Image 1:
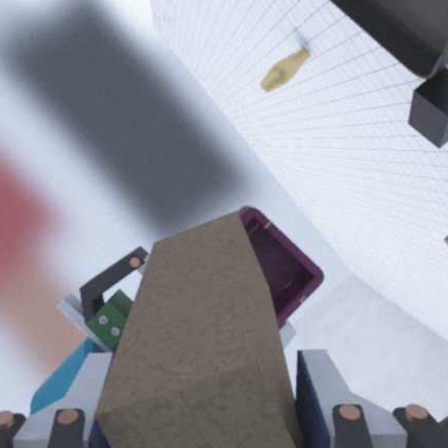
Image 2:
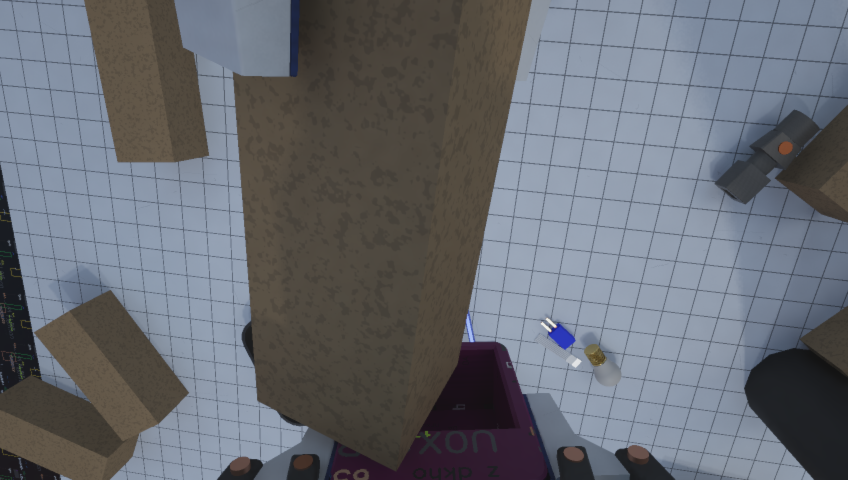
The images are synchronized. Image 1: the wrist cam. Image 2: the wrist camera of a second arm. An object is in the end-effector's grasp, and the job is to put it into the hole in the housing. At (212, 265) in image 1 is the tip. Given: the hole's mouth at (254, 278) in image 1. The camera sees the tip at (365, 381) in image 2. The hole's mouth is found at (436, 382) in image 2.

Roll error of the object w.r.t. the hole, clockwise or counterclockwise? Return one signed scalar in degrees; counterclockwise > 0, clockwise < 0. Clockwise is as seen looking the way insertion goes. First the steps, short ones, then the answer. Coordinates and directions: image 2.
Across its tip, its midline runs from (306, 354) to (431, 410)
Matched to the hole, that would run from (293, 374) to (437, 387)
So it's rolled about 24° clockwise
Answer: -24
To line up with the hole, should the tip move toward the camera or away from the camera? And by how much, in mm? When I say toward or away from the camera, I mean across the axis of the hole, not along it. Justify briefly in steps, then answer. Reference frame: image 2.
Image 2: tip at (365, 381), hole at (436, 382)
Image 1: tip at (212, 265), hole at (254, 278)
Let g be the gap along the axis, d the offset away from image 2's camera, and s the offset to the right in image 2
s ≈ -20.7 mm
In image 2 it looks 1.0 mm out along the axis: 0.83 g + 0.55 d + 0.05 s = 1.0
In image 1 it looks -14.3 mm across the axis (right is positive): 0.93 d + 0.36 s = -14.3
Solving: g = 7.3 mm, d = -7.4 mm
Answer: Away, 7.4 mm
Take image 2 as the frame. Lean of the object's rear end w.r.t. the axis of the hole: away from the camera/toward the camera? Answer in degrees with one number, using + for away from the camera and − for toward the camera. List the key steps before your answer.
If it were straight, the object would be seen about 57° from end-on
It's seen about 44° from end-on
Its rear end leans 57 - 44 = 13° toward the camera, so its tip points away from the camera
Answer: -13
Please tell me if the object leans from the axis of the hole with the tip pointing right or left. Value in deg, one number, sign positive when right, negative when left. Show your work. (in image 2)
Tip at (365, 381)
50 mm back along its center line: (378, 224)
If it were straight, that would be at (350, 209)
The difference has a component of 28.6 px right
At about 4.13 px/mm, that's 28.6 / 4.13 = 6.9 mm
Its rear end leans asin(6.9 / 50) = 8° that way, so its tip points left
Answer: -8
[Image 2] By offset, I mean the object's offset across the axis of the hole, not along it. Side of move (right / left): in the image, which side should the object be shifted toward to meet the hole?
Right
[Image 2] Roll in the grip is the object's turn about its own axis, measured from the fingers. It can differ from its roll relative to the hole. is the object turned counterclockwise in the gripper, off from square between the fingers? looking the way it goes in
yes
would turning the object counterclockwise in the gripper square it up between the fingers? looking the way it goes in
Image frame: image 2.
no
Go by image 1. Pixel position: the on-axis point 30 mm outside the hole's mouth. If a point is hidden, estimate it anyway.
(262, 291)
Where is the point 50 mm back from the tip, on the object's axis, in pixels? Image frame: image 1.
(210, 321)
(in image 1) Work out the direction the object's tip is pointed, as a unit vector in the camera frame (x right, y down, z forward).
[0.04, -0.28, 0.96]
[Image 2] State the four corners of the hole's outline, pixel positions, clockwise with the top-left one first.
(376, 350), (493, 346), (516, 425), (359, 430)
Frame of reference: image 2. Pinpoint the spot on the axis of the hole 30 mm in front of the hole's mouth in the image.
(432, 292)
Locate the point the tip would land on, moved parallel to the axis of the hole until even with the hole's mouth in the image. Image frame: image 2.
(367, 403)
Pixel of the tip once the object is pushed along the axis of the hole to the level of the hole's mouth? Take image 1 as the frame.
(211, 262)
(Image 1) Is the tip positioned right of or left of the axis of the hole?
Left
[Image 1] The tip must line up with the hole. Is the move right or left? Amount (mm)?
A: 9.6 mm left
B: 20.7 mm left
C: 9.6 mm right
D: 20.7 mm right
D
